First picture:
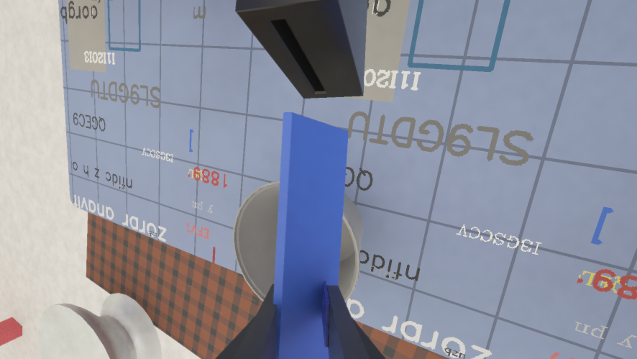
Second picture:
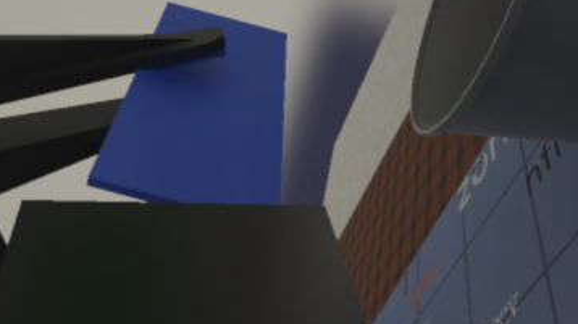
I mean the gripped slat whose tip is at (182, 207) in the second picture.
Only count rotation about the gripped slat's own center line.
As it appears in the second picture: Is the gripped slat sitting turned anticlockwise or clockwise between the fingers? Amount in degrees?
clockwise, 27 degrees

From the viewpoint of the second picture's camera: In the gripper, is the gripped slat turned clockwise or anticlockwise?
clockwise
